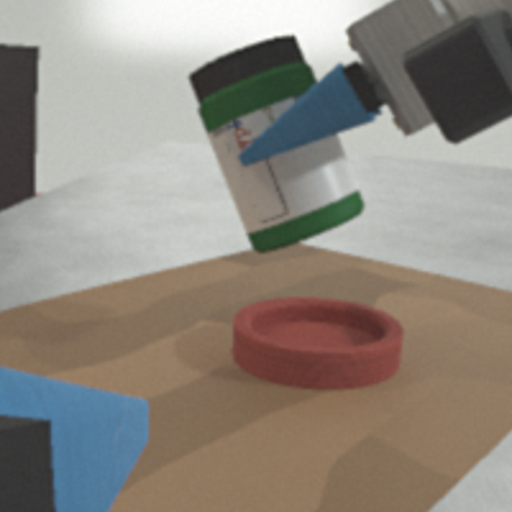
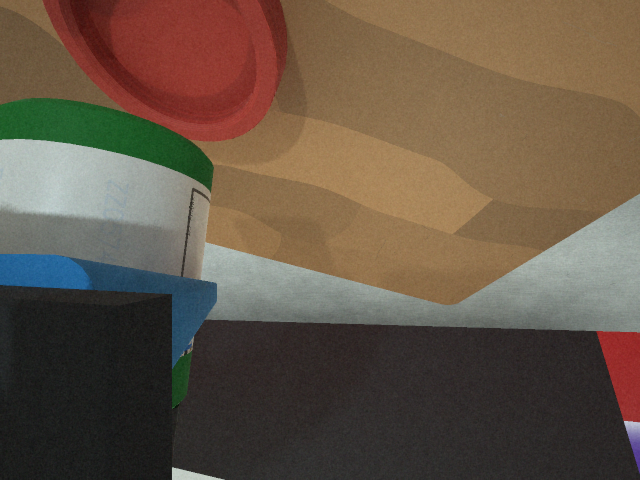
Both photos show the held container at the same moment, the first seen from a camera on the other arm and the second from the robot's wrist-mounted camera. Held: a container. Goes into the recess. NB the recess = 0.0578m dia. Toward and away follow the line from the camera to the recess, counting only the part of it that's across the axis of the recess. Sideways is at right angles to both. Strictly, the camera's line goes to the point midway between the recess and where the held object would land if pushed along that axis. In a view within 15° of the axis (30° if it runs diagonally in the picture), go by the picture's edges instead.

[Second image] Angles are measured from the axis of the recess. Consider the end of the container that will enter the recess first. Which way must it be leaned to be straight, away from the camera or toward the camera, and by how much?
Away from the camera, 14°
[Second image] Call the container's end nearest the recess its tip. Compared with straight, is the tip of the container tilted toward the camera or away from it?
The tip is tilted 14° toward the camera.
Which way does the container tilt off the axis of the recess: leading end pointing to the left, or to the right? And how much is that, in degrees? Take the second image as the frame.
22 degrees left
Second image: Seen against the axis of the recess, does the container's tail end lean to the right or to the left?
Right
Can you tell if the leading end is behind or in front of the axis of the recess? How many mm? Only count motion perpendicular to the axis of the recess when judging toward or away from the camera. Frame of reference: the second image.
3.1 mm behind
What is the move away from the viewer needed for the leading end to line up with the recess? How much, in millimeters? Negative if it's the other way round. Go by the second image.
-3.1
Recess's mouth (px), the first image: (318, 321)
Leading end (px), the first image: (310, 231)
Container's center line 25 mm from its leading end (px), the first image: (288, 175)
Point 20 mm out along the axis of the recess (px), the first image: (321, 276)
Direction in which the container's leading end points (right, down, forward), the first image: [0.35, 0.91, 0.22]
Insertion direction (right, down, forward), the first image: [-0.08, 0.95, 0.29]
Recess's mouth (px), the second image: (165, 50)
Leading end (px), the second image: (118, 145)
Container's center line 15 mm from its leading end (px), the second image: (109, 200)
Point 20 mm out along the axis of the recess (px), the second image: (136, 86)
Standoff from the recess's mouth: 38.2 mm
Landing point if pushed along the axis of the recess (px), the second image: (175, 69)
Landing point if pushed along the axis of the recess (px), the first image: (304, 320)
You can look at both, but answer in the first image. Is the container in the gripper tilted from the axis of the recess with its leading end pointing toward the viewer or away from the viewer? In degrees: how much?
5 degrees toward
